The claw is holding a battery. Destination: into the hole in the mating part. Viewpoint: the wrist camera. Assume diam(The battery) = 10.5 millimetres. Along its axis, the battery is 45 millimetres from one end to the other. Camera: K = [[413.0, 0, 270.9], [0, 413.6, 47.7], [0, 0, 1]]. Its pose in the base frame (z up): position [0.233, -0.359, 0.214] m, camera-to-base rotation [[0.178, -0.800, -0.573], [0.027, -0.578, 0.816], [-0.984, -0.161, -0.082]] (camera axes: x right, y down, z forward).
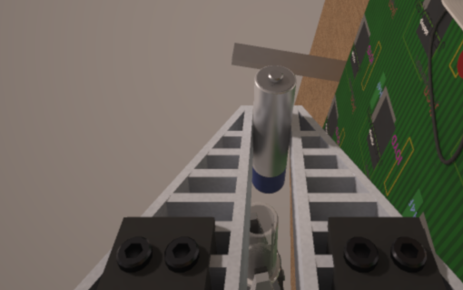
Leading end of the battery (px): (268, 179)
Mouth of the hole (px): (258, 219)
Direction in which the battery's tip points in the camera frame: [-0.05, 0.78, 0.63]
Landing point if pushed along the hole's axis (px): (267, 224)
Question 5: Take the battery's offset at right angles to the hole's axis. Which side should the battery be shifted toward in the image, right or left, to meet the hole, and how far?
Left, 3.2 mm
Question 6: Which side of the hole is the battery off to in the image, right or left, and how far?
Right, 3.2 mm
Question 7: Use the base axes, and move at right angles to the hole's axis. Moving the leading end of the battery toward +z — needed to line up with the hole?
Yes
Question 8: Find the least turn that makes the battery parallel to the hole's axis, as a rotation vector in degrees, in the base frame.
[-1, -2, 4]
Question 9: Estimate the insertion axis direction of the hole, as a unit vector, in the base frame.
[-0.99, 0.00, -0.16]
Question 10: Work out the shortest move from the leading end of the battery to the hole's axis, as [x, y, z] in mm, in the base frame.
[-0.5, 1.8, 3.2]
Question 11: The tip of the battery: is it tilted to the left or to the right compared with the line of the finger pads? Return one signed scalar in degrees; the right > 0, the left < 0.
-3
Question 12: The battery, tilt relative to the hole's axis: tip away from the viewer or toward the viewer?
Away
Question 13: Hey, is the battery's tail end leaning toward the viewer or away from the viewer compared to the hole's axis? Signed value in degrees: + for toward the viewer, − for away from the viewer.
4
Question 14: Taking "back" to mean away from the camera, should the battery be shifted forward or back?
back
